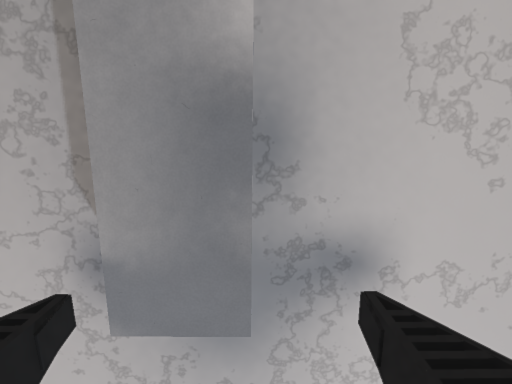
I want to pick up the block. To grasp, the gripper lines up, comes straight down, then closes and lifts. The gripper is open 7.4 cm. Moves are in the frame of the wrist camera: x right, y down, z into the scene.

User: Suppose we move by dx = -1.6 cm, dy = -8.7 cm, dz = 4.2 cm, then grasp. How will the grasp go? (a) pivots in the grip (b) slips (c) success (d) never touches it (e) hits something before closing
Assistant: c

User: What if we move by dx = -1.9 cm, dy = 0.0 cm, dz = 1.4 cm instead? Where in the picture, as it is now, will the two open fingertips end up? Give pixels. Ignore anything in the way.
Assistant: (33, 295) and (283, 293)

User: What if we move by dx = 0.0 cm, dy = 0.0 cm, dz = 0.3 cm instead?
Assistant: (79, 306) and (355, 303)

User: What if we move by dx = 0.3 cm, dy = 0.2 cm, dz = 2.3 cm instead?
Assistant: (118, 293) and (350, 291)

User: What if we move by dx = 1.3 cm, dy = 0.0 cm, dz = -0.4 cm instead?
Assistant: (117, 315) and (414, 312)
